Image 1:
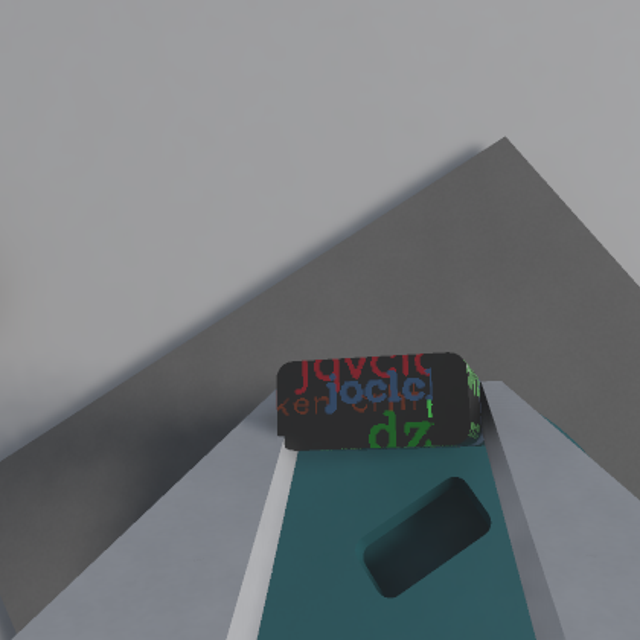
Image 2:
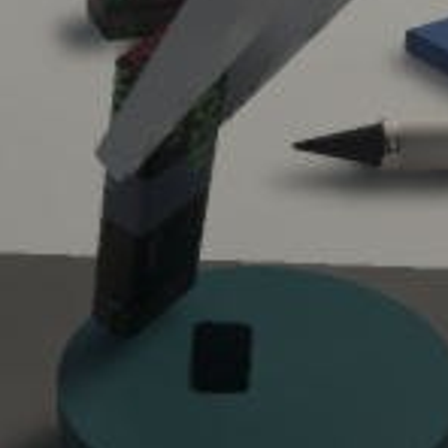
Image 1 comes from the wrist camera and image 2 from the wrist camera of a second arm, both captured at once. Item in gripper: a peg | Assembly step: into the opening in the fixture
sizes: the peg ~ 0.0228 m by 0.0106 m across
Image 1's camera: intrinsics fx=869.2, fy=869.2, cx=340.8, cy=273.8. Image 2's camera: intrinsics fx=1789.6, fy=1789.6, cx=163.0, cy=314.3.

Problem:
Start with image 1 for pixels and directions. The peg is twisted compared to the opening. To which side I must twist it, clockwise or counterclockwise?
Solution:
Counterclockwise
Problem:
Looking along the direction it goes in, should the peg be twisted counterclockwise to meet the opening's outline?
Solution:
Yes.
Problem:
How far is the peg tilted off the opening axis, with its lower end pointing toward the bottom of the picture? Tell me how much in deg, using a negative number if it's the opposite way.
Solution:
-11
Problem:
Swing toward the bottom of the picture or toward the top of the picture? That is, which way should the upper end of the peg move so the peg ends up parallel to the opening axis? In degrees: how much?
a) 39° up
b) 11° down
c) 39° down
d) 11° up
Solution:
d
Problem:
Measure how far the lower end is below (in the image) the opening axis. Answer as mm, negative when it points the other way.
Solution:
-20.4
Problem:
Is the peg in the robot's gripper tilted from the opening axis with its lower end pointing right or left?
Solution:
right
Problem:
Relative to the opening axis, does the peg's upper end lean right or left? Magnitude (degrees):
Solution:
left, 5°
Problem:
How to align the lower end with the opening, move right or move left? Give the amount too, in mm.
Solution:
left, 2.3 mm
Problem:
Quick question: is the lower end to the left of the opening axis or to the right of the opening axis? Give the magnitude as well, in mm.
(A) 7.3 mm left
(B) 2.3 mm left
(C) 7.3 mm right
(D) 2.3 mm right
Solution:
D
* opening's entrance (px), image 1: x=422, y=536
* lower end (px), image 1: x=430, y=418
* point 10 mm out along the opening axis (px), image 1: x=420, y=529
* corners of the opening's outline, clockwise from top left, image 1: x=349, y=546, x=458, y=470, x=497, y=526, x=385, y=604
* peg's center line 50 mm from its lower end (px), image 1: x=386, y=406
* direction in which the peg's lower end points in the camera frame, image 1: [0.21, 0.19, 0.96]
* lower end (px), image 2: x=144, y=298
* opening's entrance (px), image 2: x=220, y=356
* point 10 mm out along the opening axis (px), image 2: x=221, y=313
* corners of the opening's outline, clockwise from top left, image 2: x=194, y=320, x=253, y=323, x=248, y=394, x=185, y=392
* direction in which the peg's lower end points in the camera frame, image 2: [-0.10, 0.71, 0.70]
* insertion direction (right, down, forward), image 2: [0.01, 0.83, 0.55]
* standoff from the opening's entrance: 4.3 mm
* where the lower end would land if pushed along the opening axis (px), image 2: x=144, y=316
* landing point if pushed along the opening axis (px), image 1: x=431, y=423
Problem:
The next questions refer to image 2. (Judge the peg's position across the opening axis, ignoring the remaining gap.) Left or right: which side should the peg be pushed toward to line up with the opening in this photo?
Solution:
right
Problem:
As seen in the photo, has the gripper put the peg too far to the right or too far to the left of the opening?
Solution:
It has put it too far to the left.
